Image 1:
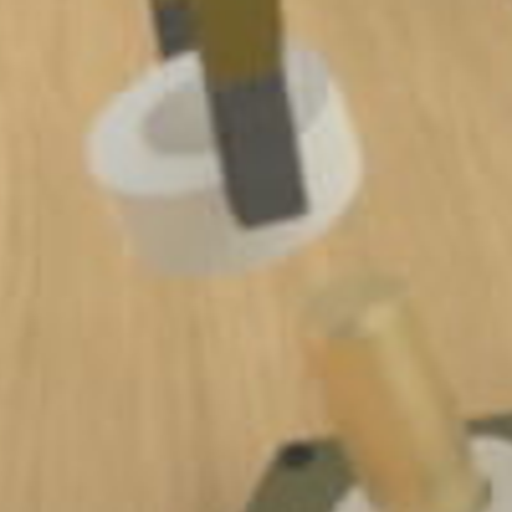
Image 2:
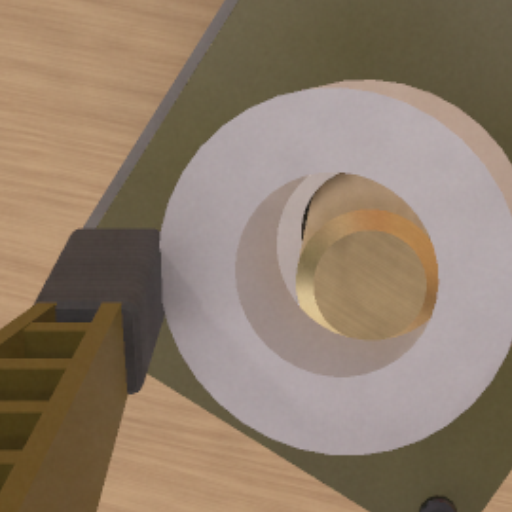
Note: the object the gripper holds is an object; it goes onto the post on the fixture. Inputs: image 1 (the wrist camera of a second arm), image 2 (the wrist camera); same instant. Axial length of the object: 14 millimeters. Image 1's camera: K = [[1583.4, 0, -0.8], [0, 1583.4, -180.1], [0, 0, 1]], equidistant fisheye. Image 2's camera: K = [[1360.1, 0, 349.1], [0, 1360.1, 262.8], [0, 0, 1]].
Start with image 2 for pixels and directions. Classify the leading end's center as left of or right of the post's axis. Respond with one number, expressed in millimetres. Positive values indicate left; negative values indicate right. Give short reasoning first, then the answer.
Leading end at (367, 248), post at (369, 286)
Gap along the axis ≈ 19.9 mm
Pushed straight on, it lands at (365, 217)
Its miss has a component of 5.1 px left
Scale that way ≈ 9.18 px/mm
Offset = 5.1 / 9.18 = 0.6 mm
Answer: 0.6

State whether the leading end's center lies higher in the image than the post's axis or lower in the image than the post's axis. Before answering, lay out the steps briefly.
Leading end at (367, 248), post at (369, 286)
Gap along the axis ≈ 19.9 mm
Pushed straight on, it lands at (365, 217)
Its miss has a component of 68.9 px up in the image
Scale that way ≈ 9.04 px/mm
Offset = 68.9 / 9.04 = 7.6 mm
Answer: Higher

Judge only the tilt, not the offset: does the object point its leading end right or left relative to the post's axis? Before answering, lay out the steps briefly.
Leading end at (367, 248)
10 mm back along its center line: (344, 268)
If it were straight, that would be at (368, 268)
The difference has a component of 24.5 px left
At about 11.51 px/mm, that's 24.5 / 11.51 = 2.1 mm
Its rear end leans asin(2.1 / 10) = 12° that way, so its leading end points right
Answer: Right
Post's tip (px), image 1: (348, 296)
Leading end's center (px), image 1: (242, 195)
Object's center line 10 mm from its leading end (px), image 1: (216, 134)
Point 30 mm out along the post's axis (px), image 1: (267, 100)
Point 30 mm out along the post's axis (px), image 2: (374, 354)
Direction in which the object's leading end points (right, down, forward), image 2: [0.21, -0.18, 0.96]
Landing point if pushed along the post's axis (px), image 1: (296, 323)

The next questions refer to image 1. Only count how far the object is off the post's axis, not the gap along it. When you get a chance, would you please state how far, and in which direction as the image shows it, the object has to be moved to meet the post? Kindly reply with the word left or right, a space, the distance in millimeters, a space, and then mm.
right 7.6 mm

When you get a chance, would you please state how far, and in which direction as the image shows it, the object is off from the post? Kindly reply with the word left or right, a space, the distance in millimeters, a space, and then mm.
left 7.6 mm
